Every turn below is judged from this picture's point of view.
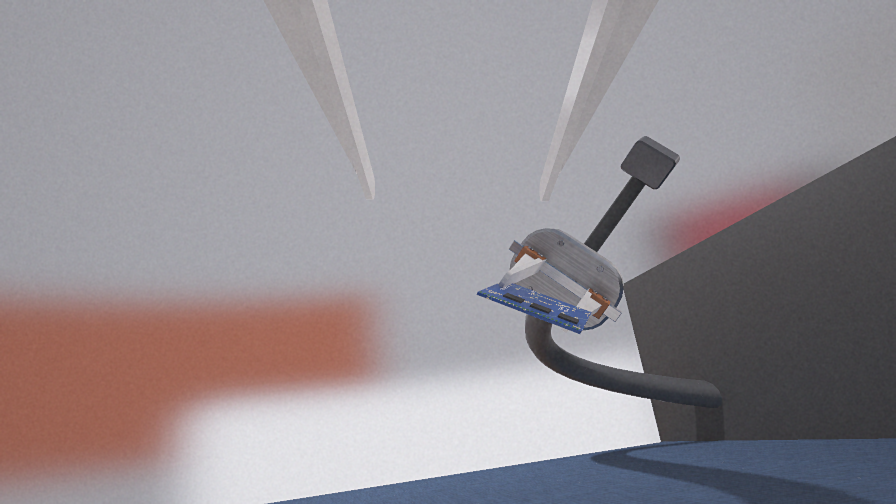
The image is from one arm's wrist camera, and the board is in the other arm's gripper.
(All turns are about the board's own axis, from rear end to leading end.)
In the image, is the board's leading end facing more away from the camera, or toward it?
Toward
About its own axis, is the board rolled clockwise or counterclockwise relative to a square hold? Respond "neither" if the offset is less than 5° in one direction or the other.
Counterclockwise
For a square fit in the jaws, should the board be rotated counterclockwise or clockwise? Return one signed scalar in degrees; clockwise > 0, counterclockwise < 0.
15.4
